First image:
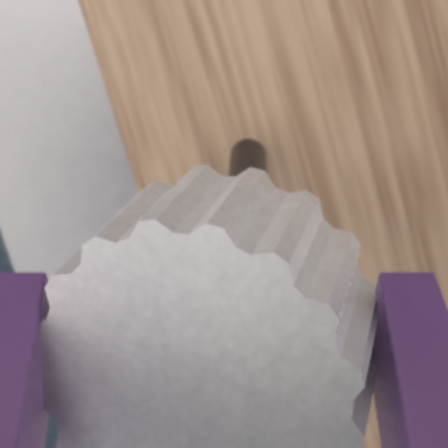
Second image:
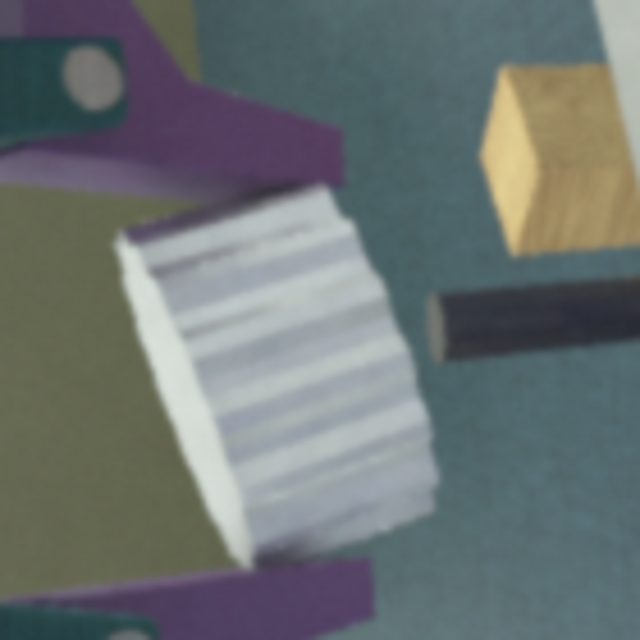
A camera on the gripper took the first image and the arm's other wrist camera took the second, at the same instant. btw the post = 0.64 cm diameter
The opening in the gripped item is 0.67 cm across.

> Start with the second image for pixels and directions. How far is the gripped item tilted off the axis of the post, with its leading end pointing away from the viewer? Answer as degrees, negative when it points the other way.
+1

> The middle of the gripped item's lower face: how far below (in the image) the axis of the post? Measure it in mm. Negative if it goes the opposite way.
+1

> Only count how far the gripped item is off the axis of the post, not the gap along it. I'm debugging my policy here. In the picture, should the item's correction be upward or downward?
Upward

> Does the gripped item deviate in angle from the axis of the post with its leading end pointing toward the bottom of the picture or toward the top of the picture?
up

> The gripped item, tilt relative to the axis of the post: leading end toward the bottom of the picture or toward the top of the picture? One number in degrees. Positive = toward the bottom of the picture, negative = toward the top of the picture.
-13

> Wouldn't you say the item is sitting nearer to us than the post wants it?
No

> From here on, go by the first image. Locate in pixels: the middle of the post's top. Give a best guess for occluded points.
(243, 290)

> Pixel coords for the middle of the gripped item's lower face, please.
(233, 306)

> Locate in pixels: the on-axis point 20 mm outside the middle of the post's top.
(239, 392)

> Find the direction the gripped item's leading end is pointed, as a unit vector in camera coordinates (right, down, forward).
[0.28, -0.17, 0.94]

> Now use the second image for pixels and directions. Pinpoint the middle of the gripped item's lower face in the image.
(363, 347)

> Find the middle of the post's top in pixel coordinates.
(435, 328)

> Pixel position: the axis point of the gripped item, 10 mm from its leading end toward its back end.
(252, 386)

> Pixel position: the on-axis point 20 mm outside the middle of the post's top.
(199, 351)

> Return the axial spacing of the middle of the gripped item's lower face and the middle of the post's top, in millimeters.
6

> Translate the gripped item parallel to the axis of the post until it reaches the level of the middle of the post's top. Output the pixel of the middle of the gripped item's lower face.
(433, 340)

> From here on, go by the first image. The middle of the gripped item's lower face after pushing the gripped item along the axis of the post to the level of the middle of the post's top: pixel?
(234, 280)

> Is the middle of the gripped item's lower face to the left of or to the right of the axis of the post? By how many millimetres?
1 mm left

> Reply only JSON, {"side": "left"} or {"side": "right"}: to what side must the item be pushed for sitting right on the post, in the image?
{"side": "right"}
